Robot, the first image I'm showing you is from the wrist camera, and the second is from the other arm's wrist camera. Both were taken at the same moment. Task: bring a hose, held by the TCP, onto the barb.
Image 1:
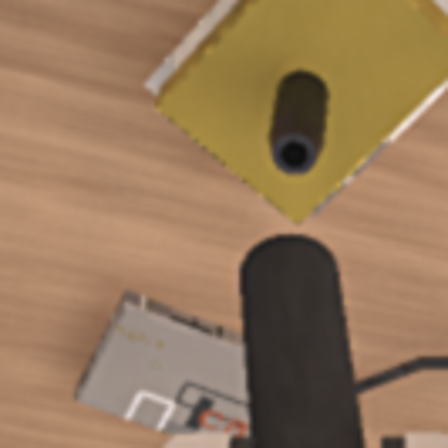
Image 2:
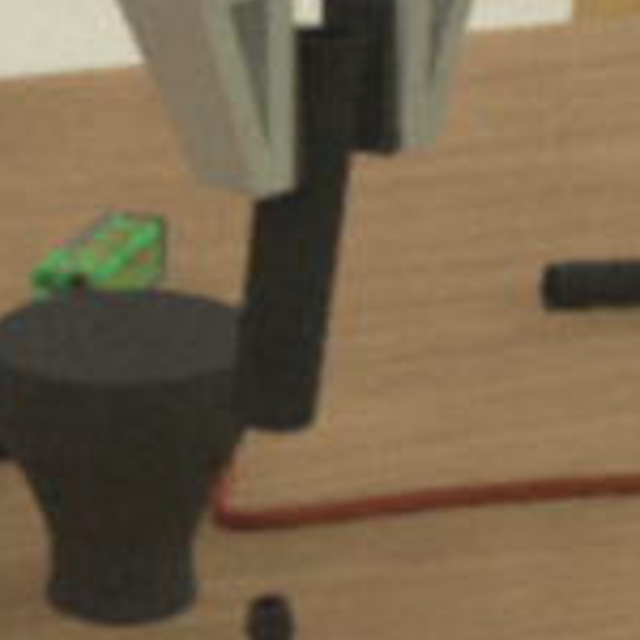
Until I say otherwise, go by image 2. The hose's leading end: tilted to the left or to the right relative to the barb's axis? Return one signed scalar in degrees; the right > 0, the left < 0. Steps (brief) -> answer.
Leading end at (272, 418)
30 mm back along its center line: (305, 152)
If it were straight, that would be at (259, 153)
The difference has a component of 46.0 px to the right
At about 9.5 px/mm, that's 46.0 / 9.5 = 4.8 mm
Its rear end leans asin(4.8 / 30) = 9° that way, so its leading end points to the left
=> -9
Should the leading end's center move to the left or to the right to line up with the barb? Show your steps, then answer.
Leading end at (272, 418), barb at (269, 603)
Gap along the axis ≈ 24.1 mm
Pushed straight on, it lands at (280, 603)
Its miss has a component of 11.7 px to the right
Scale that way ≈ 8.21 px/mm
Offset = 11.7 / 8.21 = 1.4 mm
=> Left
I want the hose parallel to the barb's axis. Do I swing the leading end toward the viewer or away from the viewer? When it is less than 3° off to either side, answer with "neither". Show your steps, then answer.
If it were straight, the hose would be seen about 69° from end-on
It's seen about 69° from end-on
Its rear end leans 69 - 69 = 0°
=> neither
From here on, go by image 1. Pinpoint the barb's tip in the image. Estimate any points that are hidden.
(294, 154)
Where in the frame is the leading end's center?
(288, 273)
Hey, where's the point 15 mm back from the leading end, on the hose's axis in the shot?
(299, 369)
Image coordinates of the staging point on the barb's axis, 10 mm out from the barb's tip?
(288, 196)
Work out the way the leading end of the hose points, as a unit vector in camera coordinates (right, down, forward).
[-0.12, -0.68, 0.72]
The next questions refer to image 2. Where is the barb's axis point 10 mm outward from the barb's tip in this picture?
(265, 528)
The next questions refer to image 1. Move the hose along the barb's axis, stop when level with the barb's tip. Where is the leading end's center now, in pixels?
(302, 164)
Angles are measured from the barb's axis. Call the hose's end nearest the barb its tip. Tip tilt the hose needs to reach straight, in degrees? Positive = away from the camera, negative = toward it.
+5°
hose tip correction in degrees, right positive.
8
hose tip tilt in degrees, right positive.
-8
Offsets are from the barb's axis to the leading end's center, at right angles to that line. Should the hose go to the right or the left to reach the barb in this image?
The left
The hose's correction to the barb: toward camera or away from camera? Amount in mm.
Toward camera, 1.1 mm.
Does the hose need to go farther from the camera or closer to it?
Closer to the camera, by 1.1 mm.
